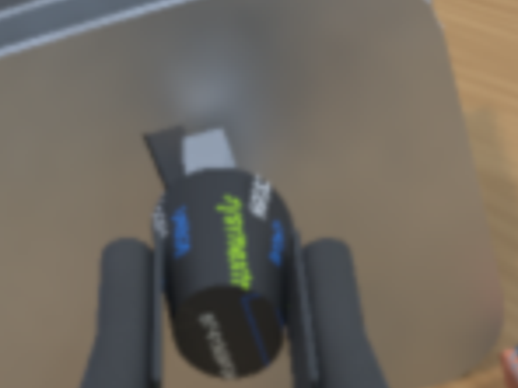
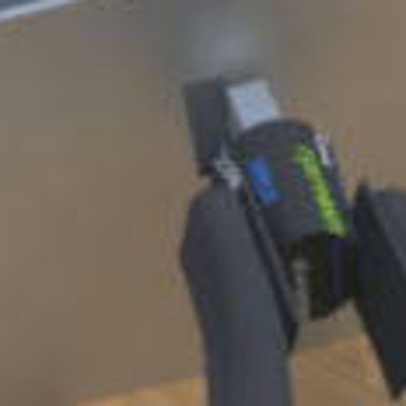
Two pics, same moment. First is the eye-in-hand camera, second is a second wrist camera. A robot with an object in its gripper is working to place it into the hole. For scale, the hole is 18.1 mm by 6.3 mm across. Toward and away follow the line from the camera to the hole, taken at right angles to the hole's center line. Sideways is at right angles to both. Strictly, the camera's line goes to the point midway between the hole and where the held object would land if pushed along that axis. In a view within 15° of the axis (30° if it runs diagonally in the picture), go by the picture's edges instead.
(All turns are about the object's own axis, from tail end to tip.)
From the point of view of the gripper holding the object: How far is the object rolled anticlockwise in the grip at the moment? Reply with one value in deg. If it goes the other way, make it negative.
17

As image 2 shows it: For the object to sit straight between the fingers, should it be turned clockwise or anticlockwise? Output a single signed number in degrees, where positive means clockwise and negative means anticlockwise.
17

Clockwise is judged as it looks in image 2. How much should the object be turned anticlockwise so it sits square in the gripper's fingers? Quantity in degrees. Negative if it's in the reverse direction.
-17

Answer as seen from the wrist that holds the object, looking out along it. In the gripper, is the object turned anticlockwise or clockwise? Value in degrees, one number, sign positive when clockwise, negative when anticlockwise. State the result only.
-17

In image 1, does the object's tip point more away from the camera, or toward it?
Away
